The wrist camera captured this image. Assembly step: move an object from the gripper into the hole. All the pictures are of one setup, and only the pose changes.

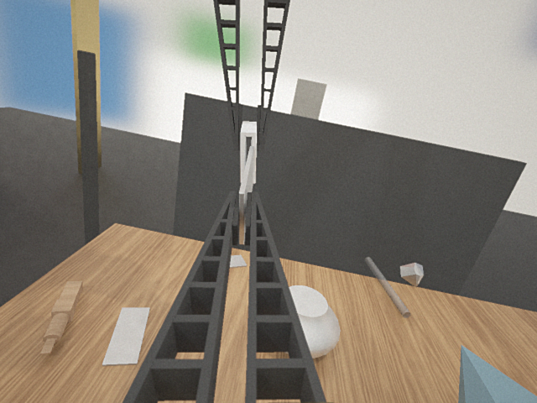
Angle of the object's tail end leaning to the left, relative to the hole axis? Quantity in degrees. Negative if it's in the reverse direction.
3.0

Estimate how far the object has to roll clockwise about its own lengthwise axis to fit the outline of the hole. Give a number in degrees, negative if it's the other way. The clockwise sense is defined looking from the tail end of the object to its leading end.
0.0

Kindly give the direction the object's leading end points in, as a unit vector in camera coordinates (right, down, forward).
[0.02, -0.47, 0.88]

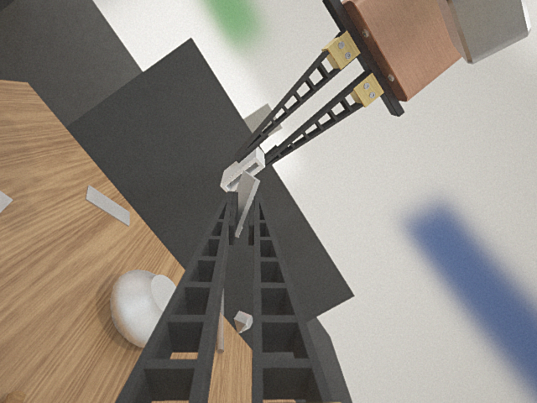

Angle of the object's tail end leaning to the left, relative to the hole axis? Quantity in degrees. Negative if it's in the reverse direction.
-4.5

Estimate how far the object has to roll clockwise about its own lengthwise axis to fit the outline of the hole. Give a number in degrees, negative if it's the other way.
27.2

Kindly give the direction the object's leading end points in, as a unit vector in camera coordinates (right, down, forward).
[-0.16, -0.16, 0.97]

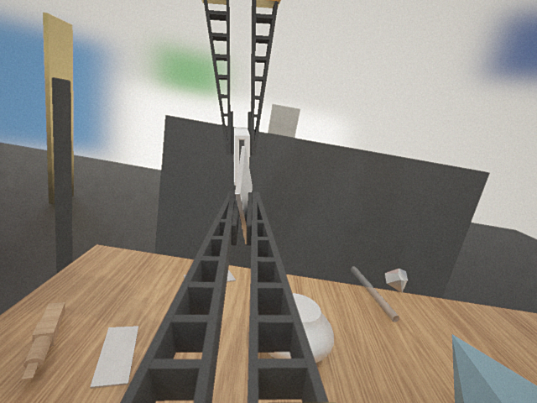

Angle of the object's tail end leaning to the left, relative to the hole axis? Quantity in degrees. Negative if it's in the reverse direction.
5.3

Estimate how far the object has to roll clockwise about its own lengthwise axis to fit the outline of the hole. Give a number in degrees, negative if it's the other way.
10.1

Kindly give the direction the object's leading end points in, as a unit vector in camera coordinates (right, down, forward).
[-0.04, -0.47, 0.88]

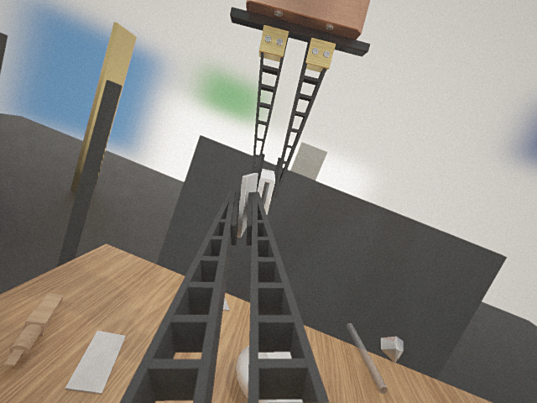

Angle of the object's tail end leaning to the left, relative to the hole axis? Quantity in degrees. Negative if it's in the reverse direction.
3.3

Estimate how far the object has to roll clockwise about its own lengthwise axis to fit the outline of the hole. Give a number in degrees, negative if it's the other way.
6.7

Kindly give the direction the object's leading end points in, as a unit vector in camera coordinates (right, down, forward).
[0.03, -0.12, 0.99]

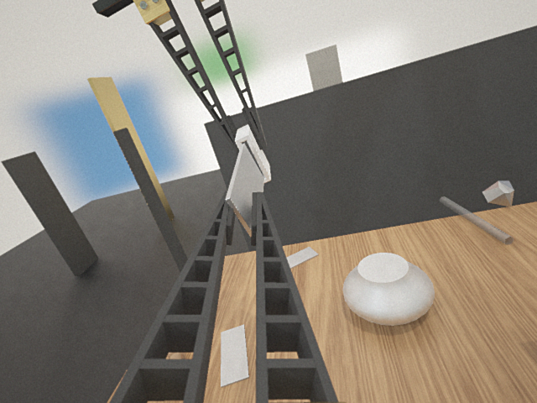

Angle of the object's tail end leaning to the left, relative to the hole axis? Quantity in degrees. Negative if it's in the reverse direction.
3.3

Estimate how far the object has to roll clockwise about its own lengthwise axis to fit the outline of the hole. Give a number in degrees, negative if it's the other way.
2.4

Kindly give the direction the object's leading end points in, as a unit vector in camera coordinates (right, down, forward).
[0.02, -0.52, 0.85]

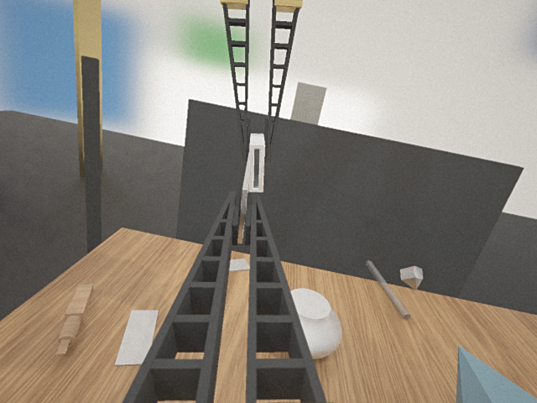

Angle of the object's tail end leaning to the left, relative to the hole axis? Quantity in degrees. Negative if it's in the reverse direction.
1.3

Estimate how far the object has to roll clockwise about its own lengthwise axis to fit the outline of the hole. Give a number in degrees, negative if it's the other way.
-4.7

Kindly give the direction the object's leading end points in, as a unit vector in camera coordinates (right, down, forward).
[-0.02, -0.39, 0.92]

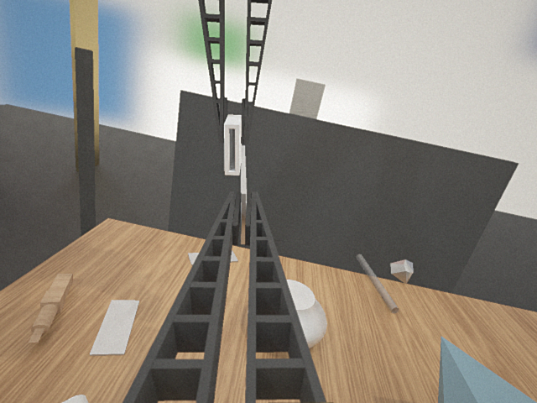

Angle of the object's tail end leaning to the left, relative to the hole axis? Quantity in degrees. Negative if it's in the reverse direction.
-2.7

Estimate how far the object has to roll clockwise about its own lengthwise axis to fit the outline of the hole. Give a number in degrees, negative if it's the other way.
0.6

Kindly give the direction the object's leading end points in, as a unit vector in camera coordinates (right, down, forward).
[-0.08, -0.47, 0.88]

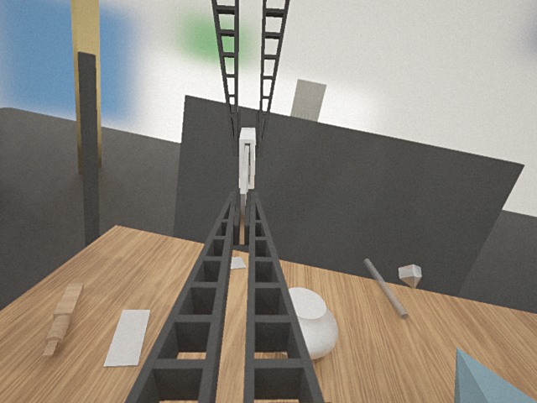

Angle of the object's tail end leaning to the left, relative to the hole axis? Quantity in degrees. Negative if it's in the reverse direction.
0.0

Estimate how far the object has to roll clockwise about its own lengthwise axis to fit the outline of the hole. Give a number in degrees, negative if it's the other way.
0.0

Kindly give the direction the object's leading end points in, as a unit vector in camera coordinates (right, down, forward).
[-0.04, -0.47, 0.88]
